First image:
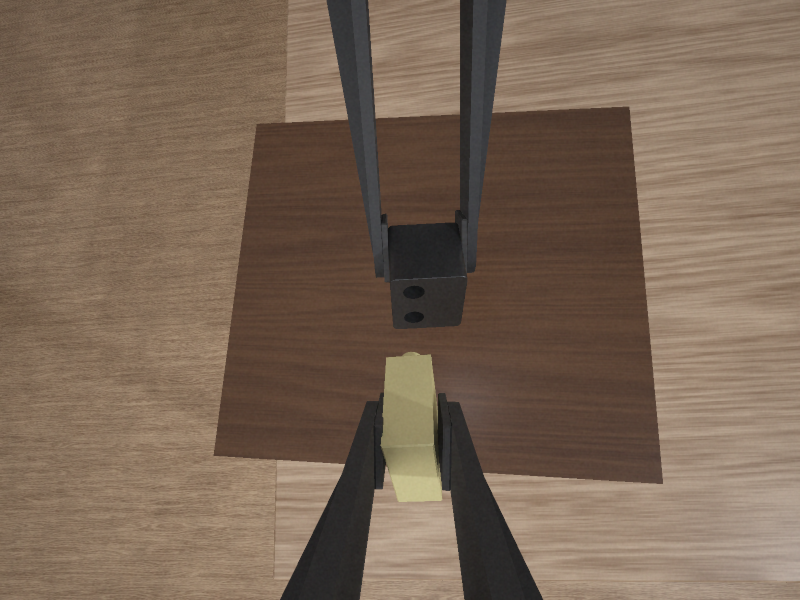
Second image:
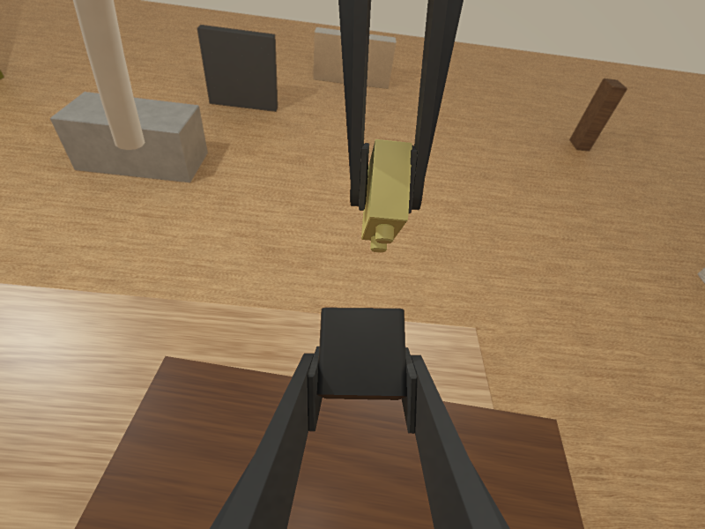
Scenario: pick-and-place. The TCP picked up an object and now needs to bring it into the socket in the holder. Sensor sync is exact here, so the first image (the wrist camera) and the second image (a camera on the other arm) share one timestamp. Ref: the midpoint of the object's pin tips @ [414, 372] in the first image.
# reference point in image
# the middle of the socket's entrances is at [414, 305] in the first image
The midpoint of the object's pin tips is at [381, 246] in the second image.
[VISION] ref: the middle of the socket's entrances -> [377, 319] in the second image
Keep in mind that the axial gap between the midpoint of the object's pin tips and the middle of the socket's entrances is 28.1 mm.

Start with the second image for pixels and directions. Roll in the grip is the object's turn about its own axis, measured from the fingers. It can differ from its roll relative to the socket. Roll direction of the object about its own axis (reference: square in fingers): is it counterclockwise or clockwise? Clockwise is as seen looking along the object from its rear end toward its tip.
Counterclockwise
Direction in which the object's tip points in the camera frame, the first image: [0.03, -0.68, 0.74]
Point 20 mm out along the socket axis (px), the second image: [376, 267]
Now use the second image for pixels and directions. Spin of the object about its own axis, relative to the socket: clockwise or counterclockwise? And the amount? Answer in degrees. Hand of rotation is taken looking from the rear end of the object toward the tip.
6° counterclockwise
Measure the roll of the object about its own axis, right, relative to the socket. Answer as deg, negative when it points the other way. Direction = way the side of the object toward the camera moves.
6
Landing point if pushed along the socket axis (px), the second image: [381, 318]
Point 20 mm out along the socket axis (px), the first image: [417, 352]
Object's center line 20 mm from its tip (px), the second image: [384, 197]
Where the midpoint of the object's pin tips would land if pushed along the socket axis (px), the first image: [409, 304]
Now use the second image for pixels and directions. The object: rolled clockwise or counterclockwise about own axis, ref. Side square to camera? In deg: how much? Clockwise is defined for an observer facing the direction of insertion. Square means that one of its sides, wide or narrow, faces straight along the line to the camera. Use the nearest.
7° counterclockwise
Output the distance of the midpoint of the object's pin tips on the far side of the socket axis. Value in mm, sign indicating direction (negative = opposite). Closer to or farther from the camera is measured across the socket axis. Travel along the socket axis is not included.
-0.7
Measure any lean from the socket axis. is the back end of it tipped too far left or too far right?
right
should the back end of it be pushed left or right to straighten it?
left
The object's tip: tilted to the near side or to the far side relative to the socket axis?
Far side
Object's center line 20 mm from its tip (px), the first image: [414, 426]
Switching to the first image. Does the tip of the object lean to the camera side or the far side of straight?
It leans to the far side, by 11°.
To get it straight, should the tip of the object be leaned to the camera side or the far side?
Lean it 11° to the camera side.
